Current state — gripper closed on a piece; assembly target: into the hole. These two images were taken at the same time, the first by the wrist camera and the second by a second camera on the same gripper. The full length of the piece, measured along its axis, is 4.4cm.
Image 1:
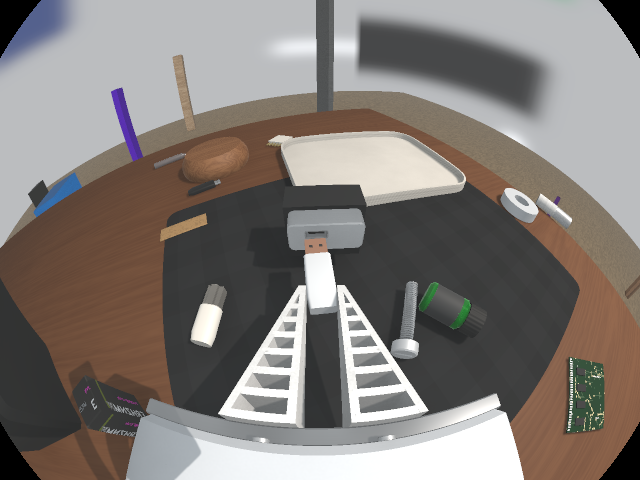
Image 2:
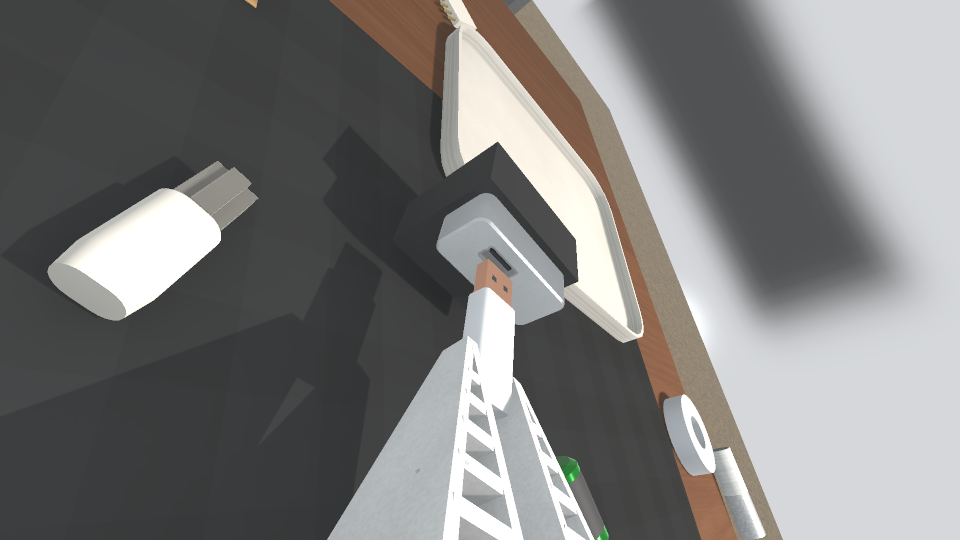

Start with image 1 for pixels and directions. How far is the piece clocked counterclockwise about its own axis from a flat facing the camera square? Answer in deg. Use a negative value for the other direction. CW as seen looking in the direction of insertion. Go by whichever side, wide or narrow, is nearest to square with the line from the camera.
-3
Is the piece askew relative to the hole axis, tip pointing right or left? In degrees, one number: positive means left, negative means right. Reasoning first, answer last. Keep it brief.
Tip at (314, 241)
30 mm back along its center line: (320, 285)
If it were straight, that would be at (317, 285)
The difference has a component of 3.4 px right
At about 2.08 px/mm, that's 3.4 / 2.08 = 1.6 mm
Its rear end leans asin(1.6 / 30) = 3° that way, so its tip points left
Answer: 3
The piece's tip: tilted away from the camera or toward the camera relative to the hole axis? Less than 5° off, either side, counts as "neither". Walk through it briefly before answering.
Tip at (314, 241)
30 mm back along its center line: (320, 285)
If it were straight, that would be at (317, 285)
The difference has a component of 0.1 px away from the camera
At about 1.14 px/mm, that's 0.1 / 1.14 = 0.1 mm
Its rear end leans asin(0.1 / 30) = 0° that way
Answer: neither
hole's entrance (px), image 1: (316, 234)
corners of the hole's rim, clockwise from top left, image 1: (305, 232), (327, 231), (327, 237), (306, 238)
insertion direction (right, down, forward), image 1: [-0.05, -0.71, 0.70]
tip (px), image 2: (495, 273)
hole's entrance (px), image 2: (498, 263)
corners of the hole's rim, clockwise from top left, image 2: (479, 254), (492, 247), (516, 272), (503, 279)
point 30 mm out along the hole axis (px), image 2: (487, 339)
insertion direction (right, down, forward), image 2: [0.12, -0.67, 0.73]
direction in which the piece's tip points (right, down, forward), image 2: [0.09, -0.71, 0.70]
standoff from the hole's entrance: 5.5 mm
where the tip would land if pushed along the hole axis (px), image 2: (496, 261)
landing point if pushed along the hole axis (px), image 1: (314, 234)
